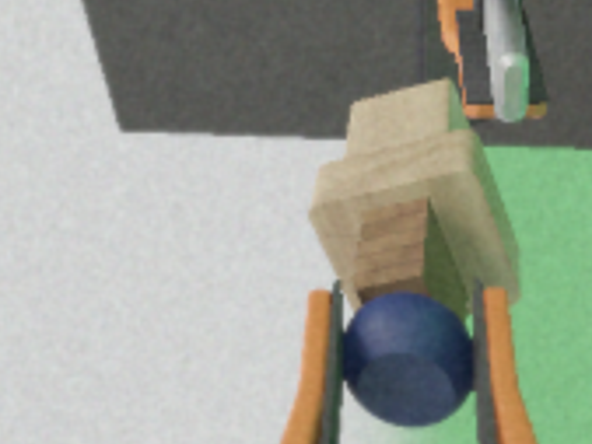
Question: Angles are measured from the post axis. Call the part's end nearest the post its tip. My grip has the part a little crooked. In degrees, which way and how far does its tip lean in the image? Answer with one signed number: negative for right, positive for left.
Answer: -3°

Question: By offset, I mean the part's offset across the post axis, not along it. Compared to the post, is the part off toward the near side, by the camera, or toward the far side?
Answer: Toward the far side, 6.3 mm.

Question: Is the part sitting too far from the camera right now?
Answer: Yes

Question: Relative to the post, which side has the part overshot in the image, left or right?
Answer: Left

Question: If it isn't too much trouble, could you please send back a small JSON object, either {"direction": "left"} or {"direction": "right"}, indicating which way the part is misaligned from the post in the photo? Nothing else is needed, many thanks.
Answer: {"direction": "left"}

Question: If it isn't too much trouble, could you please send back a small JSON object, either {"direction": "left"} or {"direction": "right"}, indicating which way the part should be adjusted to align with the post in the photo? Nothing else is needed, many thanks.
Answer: {"direction": "right"}

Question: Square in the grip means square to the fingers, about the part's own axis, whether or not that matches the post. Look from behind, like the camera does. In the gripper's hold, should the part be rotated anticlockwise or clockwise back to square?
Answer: It should be rotated clockwise by 18 degrees.

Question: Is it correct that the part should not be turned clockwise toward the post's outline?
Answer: No

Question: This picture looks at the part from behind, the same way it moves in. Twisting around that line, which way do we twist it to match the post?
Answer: Clockwise.

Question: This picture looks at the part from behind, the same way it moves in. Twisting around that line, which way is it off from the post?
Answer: Counterclockwise.
